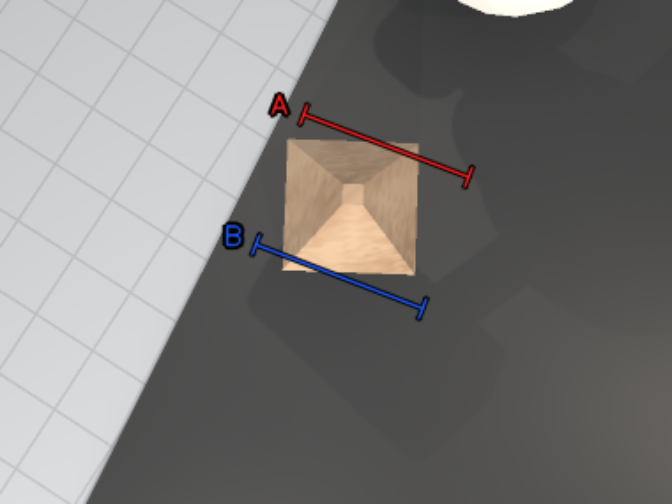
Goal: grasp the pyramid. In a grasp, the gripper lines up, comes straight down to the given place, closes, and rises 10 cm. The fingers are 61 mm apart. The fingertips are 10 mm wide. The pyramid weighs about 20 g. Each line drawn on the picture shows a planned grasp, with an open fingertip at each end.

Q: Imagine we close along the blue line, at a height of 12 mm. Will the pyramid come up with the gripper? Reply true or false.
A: false
